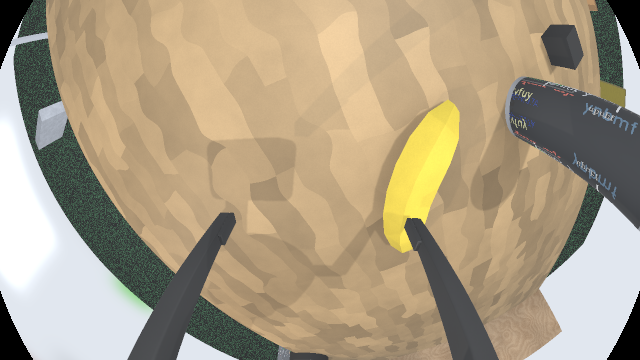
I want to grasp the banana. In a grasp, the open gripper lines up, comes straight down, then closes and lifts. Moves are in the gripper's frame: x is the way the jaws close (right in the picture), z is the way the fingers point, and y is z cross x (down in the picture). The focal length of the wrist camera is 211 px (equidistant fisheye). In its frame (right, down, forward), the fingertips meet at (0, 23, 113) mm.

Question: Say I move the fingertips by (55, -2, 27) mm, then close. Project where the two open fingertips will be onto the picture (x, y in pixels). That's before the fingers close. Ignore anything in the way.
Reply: (330, 192) and (458, 194)

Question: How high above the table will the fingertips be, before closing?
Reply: 11 mm

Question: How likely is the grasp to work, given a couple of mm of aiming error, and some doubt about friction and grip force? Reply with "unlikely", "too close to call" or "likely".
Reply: likely

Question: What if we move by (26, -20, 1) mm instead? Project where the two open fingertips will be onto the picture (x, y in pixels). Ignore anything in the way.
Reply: (275, 188) and (451, 192)

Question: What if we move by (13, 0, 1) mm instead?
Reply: (257, 217) and (423, 220)

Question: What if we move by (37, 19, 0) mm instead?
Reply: (299, 245) and (445, 242)

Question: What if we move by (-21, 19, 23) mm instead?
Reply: (225, 216) and (360, 222)

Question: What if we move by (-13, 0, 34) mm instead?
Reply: (234, 186) and (372, 191)

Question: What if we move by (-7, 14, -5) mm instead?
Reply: (228, 239) and (391, 246)
